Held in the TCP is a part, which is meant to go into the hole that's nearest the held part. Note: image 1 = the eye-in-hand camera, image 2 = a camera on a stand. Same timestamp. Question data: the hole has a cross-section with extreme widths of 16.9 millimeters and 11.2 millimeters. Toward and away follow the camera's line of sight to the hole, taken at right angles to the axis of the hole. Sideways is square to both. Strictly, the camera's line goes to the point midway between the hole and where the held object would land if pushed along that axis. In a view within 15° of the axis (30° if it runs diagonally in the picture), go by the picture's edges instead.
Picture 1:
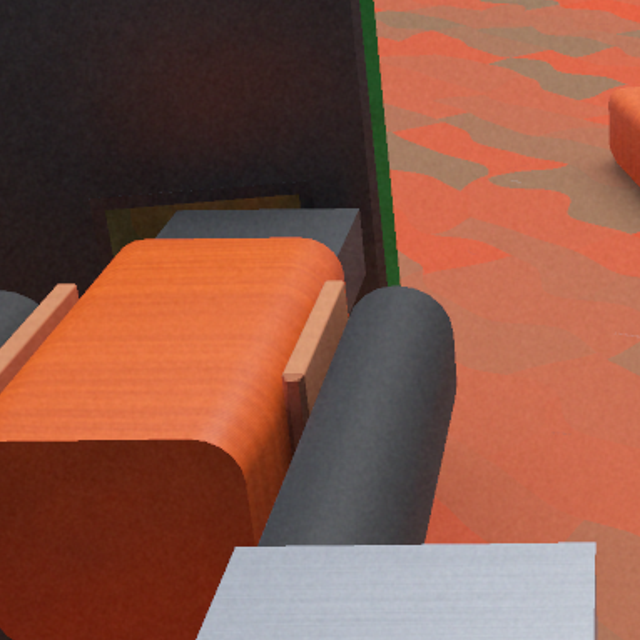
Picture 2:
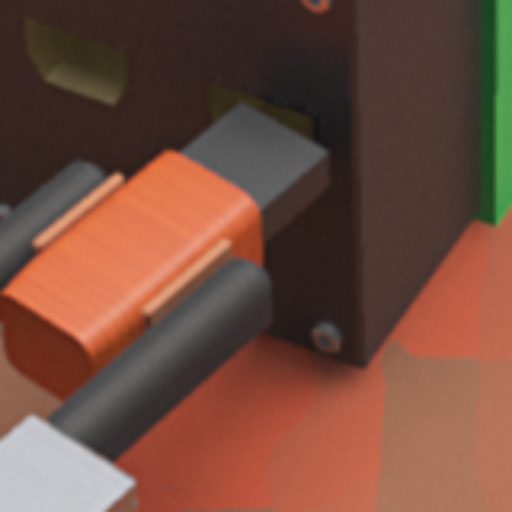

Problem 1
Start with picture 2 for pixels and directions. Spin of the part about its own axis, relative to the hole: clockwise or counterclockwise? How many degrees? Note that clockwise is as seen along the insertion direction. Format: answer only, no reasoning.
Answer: 1° clockwise

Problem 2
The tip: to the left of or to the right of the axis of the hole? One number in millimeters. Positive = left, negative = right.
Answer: -5.0

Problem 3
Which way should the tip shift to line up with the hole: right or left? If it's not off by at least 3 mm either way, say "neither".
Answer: left

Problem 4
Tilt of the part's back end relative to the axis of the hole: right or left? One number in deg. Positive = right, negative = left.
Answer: -10

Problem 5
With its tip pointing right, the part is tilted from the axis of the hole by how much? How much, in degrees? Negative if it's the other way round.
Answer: +10

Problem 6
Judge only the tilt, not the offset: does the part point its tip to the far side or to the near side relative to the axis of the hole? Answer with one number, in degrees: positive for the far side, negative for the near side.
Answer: -7
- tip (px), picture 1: [275, 263]
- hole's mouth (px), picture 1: [211, 260]
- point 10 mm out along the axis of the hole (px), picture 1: [206, 300]
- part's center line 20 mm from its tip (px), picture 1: [222, 359]
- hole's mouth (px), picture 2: [261, 128]
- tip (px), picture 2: [286, 152]
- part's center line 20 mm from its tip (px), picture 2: [188, 236]
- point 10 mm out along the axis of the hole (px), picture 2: [224, 173]
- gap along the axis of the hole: 2.8 mm
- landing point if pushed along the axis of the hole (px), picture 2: [296, 140]
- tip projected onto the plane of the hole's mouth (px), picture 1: [276, 252]
